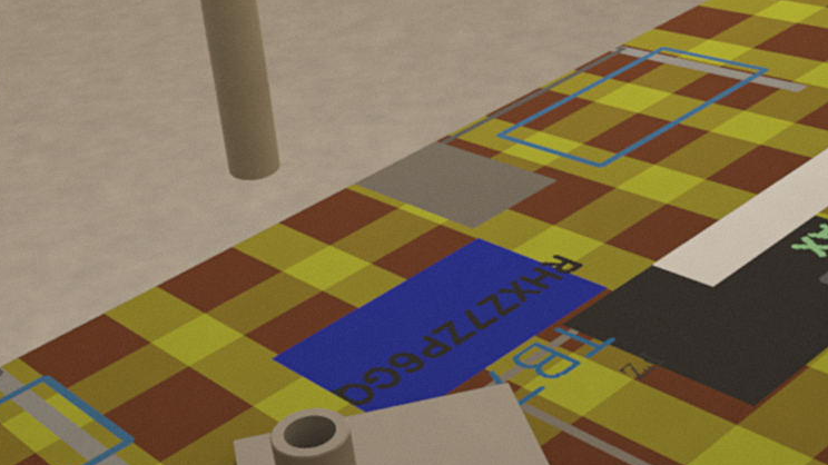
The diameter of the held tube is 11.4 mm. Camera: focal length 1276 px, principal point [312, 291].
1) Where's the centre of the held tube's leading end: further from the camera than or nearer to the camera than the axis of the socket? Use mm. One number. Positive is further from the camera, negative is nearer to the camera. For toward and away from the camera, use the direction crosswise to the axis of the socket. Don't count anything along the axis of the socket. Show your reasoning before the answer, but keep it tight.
Tip at [254, 166], socket at [309, 431]
Gap along the axis ≈ 62.5 mm
Pushed straight in, it lands at [299, 397]
Its miss has a component of 36.1 px further from the camera
Scale that way ≈ 2.45 px/mm
Offset = 36.1 / 2.45 = 14.7 mm
Final answer: 14.7

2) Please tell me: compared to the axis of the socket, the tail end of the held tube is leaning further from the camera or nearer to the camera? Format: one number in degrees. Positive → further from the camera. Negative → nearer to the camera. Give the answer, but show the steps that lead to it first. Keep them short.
If it were straight, the held tube would be seen about 66° from end-on
It's seen about 60° from end-on
Its tail end leans 66 - 60 = 6° nearer to the camera, so its tip points further from the camera
Final answer: -6

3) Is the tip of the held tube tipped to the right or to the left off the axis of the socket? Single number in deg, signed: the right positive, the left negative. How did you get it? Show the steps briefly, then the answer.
Tip at [254, 166]
30 mm back along its center line: [234, 41]
If it were straight, that would be at [229, 36]
The difference has a component of 4.6 px to the right
At about 4.85 px/mm, that's 4.6 / 4.85 = 0.9 mm
Its tail end leans asin(0.9 / 30) = 2° that way, so its tip points to the left
Final answer: -2
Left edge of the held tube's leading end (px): [228, 170]
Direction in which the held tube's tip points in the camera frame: [0.11, 0.80, 0.59]
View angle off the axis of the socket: 54°
